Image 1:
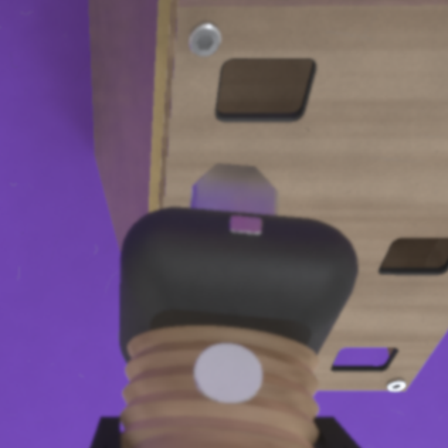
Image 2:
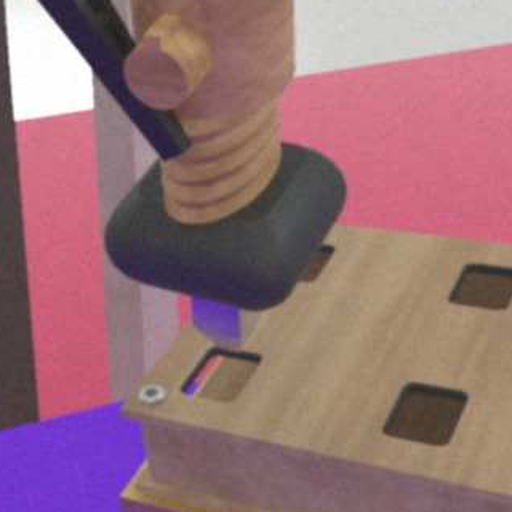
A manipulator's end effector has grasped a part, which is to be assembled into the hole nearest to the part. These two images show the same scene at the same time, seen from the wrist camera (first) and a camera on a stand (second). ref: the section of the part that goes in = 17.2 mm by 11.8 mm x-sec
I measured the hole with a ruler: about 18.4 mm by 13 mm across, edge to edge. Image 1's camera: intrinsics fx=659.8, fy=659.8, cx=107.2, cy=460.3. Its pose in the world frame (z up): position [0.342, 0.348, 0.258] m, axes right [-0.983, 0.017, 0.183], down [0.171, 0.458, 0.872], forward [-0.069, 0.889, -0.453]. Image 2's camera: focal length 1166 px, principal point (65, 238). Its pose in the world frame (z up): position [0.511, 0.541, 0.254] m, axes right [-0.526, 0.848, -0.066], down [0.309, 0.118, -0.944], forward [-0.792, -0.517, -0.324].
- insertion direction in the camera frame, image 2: [0.17, 0.86, 0.48]
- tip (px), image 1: (233, 175)
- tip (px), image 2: (234, 336)
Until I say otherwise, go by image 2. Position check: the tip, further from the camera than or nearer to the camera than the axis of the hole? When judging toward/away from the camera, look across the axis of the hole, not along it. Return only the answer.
nearer
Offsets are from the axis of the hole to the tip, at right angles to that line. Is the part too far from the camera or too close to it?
Too close to the camera, by 9.1 mm.
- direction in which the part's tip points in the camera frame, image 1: [0.12, -0.92, 0.36]
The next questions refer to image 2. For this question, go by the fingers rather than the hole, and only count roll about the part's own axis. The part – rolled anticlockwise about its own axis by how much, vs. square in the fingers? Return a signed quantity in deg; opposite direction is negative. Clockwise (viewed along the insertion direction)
0
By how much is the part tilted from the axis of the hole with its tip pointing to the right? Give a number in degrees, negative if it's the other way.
-2
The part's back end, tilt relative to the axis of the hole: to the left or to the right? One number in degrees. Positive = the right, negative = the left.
2
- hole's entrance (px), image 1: (264, 91)
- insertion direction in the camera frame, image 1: [0.02, -0.89, 0.46]
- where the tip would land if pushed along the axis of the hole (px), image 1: (228, 125)
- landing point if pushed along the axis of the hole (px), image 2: (241, 395)
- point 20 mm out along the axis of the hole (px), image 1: (272, 156)
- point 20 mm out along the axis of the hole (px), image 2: (211, 301)
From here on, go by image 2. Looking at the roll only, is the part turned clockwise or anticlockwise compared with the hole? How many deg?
clockwise, 1°
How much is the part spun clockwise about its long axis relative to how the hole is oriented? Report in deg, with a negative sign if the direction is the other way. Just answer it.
1
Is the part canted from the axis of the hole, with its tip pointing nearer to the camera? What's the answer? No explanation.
no
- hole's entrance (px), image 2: (221, 373)
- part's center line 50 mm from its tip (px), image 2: (221, 144)
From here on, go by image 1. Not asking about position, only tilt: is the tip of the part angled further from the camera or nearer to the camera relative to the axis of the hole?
nearer
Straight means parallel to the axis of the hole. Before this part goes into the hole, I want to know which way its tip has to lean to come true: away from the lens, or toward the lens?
Away from the lens
